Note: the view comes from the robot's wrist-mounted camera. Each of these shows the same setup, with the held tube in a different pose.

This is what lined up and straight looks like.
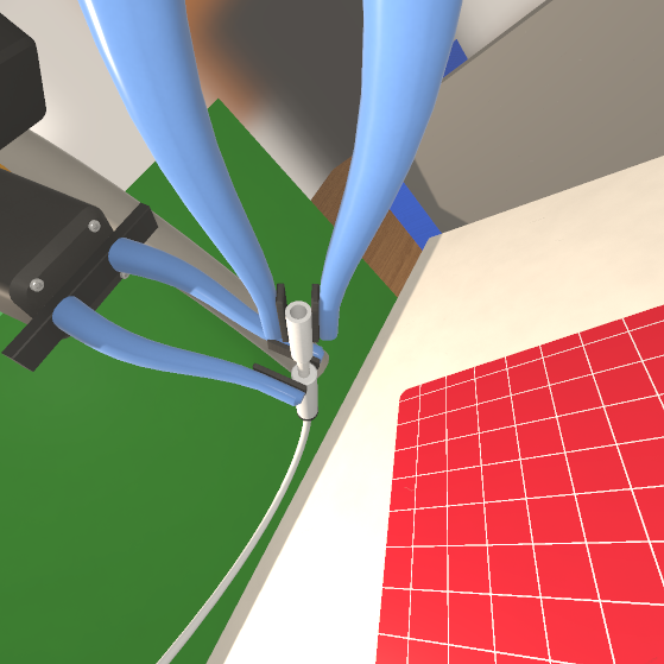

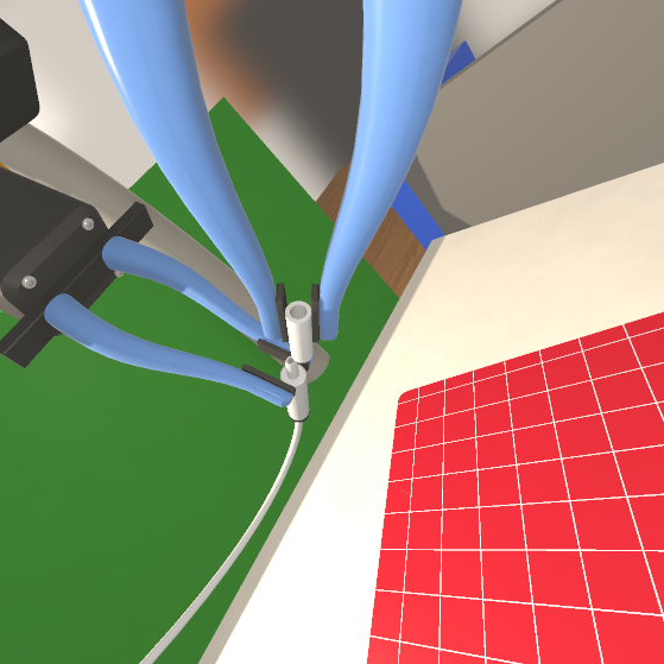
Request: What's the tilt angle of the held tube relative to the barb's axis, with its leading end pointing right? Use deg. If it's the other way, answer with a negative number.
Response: 0
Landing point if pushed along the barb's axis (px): [302, 359]

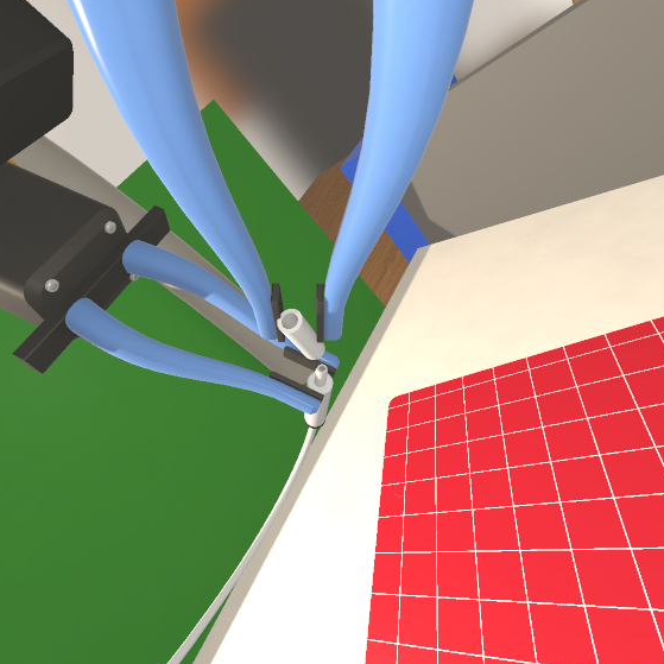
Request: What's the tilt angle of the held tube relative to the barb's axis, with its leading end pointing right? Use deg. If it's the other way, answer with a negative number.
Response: 17
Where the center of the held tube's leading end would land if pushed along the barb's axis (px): [313, 359]

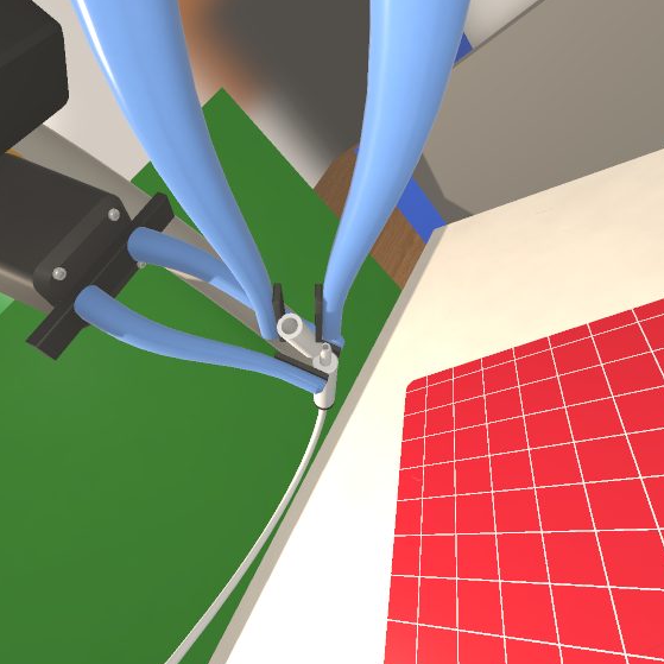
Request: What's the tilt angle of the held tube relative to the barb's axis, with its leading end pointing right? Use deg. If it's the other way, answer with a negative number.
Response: 13
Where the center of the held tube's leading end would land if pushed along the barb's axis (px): [312, 351]

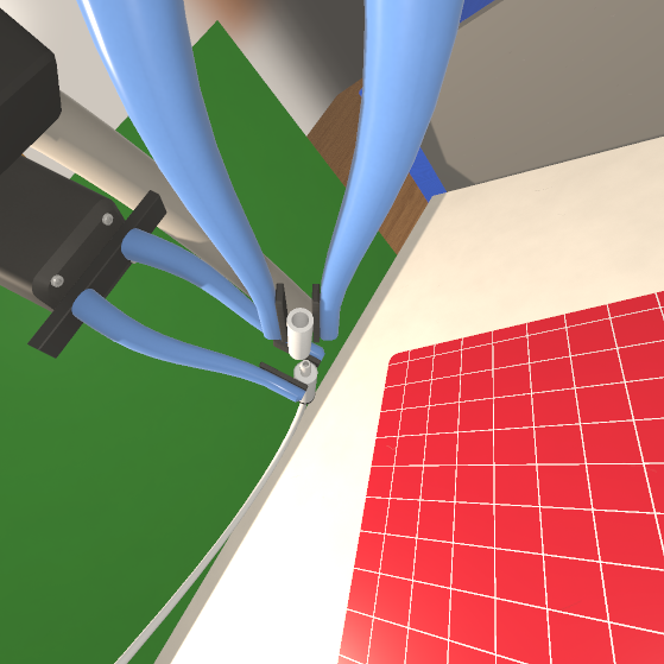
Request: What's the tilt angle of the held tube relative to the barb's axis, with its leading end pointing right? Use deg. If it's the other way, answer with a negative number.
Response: -1
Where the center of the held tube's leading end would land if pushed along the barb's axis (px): [300, 365]

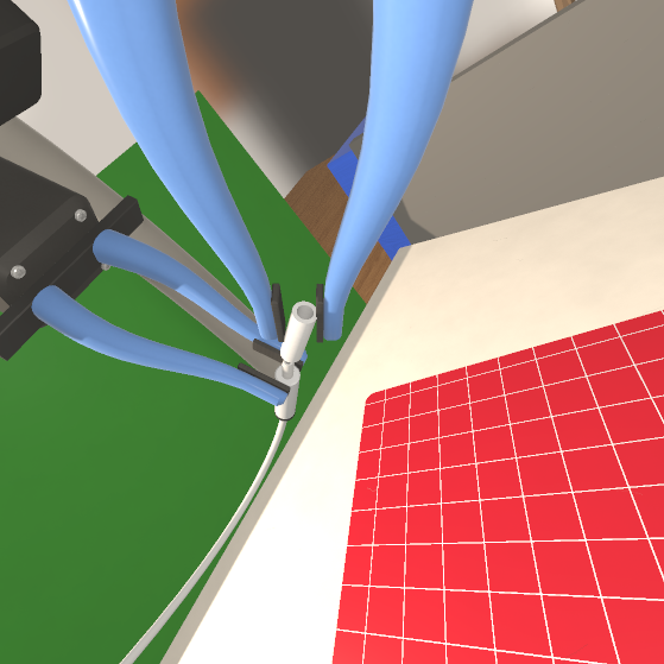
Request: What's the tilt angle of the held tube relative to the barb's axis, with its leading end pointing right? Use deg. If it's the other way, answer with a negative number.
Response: -7
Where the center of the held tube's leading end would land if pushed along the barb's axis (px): [290, 365]

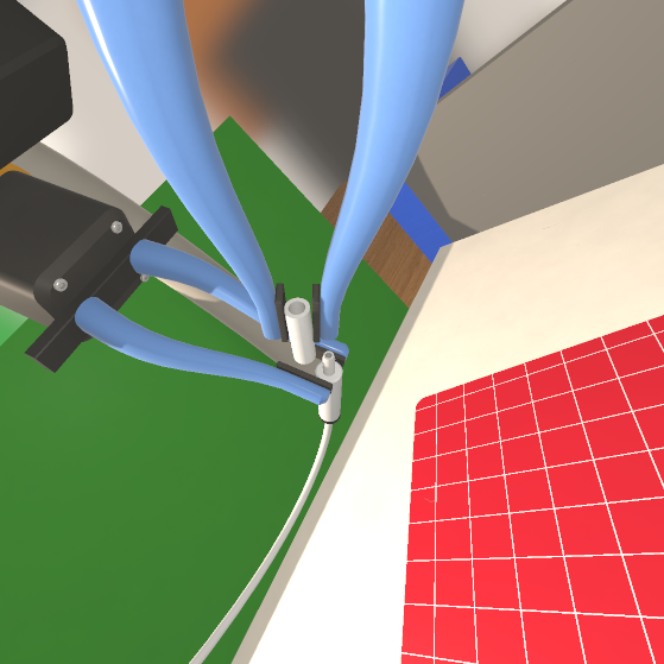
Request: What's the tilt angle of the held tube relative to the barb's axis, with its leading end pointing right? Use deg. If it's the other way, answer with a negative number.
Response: 1
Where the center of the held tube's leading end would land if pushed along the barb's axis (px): [305, 356]
